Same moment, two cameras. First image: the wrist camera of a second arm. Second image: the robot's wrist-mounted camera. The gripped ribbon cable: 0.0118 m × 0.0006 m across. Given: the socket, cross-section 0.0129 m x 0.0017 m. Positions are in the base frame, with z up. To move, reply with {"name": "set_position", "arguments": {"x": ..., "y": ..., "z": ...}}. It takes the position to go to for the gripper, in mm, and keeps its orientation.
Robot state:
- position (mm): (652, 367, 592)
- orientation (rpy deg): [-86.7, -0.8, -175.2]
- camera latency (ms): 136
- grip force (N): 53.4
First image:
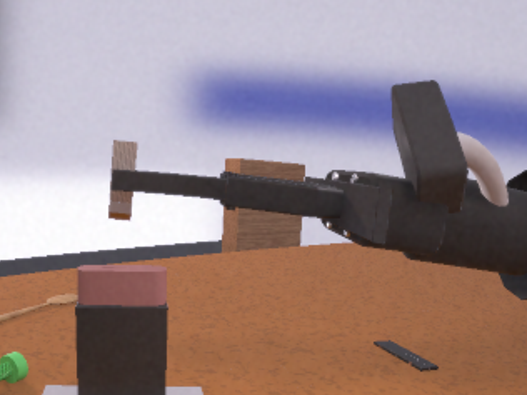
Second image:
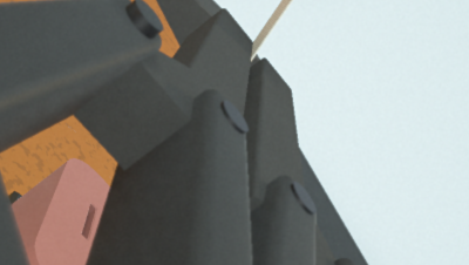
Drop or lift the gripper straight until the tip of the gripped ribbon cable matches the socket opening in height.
{"name": "set_position", "arguments": {"x": 652, "y": 367, "z": 567}}
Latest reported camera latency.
136 ms
